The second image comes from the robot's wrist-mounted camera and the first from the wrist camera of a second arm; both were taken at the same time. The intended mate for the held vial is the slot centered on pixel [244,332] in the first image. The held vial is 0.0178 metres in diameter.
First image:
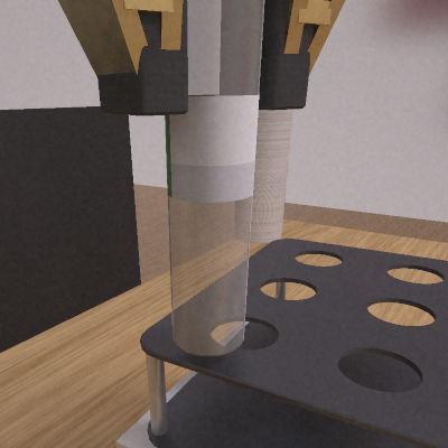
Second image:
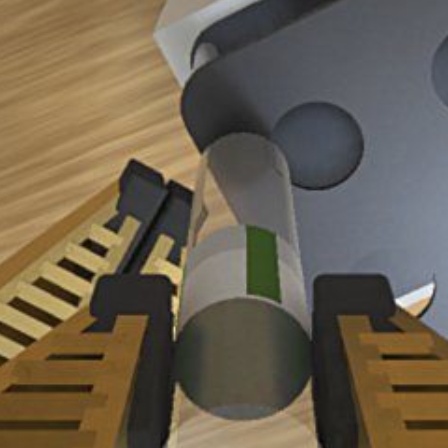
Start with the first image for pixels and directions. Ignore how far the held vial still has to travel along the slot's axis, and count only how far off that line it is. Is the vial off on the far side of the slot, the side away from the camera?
No
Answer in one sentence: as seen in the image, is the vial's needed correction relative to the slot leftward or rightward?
Its needed correction is rightward.
